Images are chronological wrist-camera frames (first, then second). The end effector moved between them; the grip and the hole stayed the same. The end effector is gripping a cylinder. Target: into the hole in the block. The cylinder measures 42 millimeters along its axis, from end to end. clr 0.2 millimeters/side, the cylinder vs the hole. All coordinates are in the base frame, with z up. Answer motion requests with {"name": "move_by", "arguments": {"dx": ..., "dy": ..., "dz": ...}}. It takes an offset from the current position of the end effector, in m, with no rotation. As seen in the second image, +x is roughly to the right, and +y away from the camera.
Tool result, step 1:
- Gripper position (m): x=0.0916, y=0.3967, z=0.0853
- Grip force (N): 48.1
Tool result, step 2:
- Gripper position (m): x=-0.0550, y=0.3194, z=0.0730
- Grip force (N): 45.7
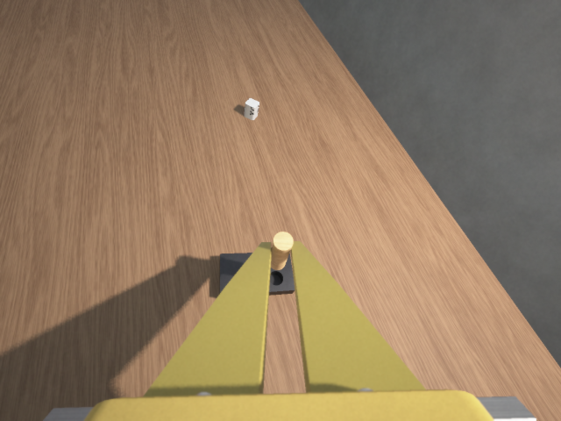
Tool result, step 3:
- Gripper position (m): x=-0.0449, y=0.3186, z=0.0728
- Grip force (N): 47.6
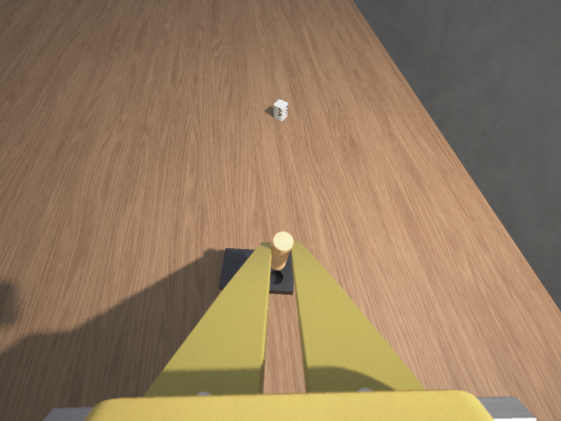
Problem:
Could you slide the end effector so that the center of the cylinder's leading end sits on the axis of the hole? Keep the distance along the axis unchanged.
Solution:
{"name": "move_by", "arguments": {"dx": -0.0002, "dy": -0.0001, "dz": 0.0000}}

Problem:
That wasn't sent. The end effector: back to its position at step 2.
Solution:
{"name": "move_by", "arguments": {"dx": -0.0101, "dy": 0.0008, "dz": 0.0002}}
